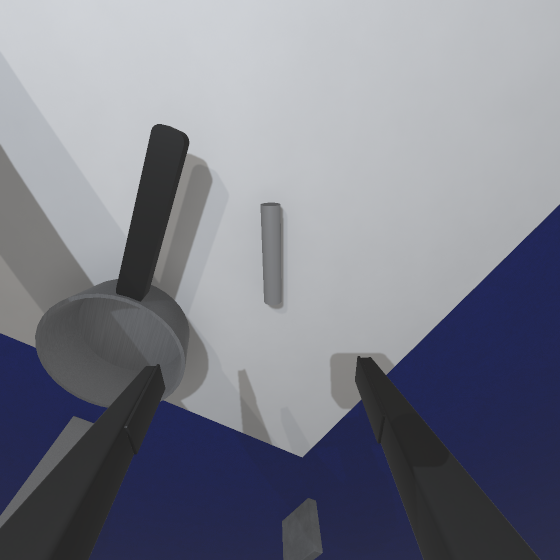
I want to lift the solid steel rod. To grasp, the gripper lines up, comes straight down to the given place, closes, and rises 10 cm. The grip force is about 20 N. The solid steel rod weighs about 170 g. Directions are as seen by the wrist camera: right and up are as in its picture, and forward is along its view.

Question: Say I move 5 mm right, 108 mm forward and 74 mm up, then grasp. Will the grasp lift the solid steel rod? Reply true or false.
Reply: true

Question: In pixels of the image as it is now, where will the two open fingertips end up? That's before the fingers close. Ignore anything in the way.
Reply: [214, 257] and [330, 253]

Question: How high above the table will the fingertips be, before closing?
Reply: 4 mm

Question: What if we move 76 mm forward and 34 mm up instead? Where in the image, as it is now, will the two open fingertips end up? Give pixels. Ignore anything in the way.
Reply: [200, 304] and [331, 299]

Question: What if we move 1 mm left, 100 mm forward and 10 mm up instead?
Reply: [206, 327] and [325, 323]
